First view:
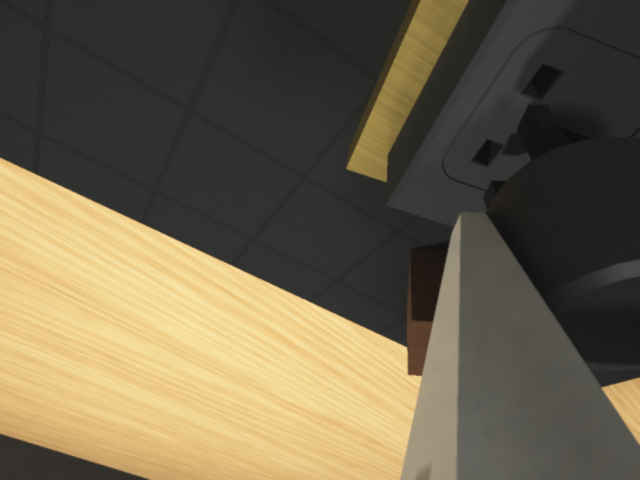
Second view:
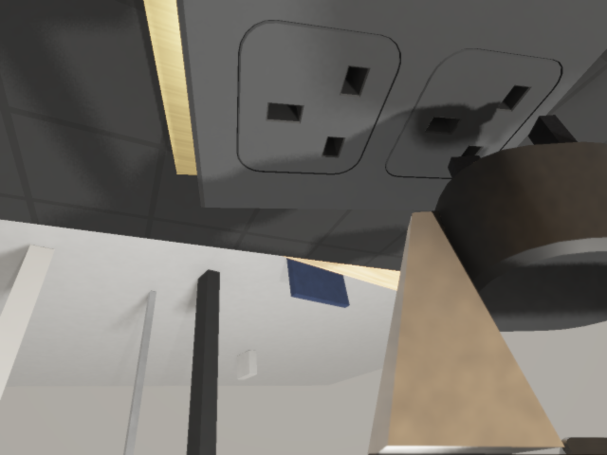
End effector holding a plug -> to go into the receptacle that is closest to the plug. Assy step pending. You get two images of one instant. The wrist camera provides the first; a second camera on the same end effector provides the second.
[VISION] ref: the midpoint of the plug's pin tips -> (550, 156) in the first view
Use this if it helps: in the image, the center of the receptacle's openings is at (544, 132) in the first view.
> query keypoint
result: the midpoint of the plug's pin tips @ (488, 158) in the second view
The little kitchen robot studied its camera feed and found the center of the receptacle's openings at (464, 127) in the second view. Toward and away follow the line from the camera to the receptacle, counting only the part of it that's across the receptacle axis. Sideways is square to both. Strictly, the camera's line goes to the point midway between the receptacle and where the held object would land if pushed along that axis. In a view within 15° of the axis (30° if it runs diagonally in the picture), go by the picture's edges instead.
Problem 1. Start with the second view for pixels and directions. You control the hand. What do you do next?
Tilt the plug's rear end 3° right and 8° away from the camera, pivoting on its tip. Roll it 15° clockwise, as seen from its rear end. Move the plug 1 mm left and 3 mm towards the camera. Then slide it straight in.
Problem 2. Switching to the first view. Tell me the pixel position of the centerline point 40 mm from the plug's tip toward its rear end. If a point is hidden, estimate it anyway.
(628, 303)
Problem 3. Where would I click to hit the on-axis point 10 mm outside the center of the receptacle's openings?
(554, 155)
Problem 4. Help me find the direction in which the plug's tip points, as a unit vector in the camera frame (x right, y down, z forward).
[0.01, -0.79, 0.62]
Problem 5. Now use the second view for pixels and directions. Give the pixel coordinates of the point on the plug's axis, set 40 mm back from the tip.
(551, 277)
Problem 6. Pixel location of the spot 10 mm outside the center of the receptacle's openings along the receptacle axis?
(477, 148)
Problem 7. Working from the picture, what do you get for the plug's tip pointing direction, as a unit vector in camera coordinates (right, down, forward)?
[0.01, -0.79, 0.62]
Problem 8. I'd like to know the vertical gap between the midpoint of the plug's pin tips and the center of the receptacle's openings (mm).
13 mm
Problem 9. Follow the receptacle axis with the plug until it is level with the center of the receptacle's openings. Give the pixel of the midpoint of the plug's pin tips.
(470, 130)
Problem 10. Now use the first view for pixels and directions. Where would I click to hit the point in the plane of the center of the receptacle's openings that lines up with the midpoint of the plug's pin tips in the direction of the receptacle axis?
(537, 126)
